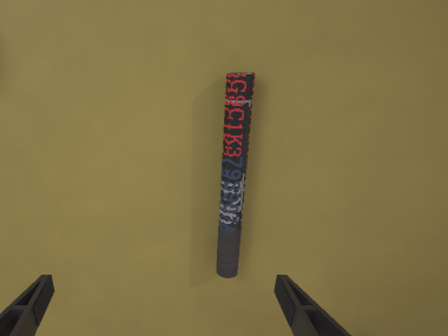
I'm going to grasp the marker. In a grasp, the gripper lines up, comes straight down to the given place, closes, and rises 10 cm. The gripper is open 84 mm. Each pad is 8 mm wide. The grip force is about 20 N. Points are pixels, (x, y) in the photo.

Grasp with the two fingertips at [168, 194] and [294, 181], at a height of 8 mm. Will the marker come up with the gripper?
Yes
